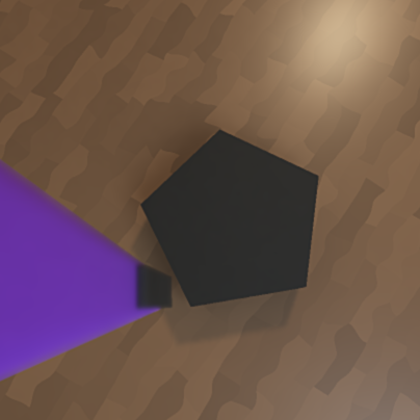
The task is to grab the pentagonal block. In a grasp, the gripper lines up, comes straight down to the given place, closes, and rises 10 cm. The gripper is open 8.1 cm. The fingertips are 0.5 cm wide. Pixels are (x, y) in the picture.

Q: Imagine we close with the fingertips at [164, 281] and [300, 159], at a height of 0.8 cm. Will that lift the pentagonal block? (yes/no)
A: yes
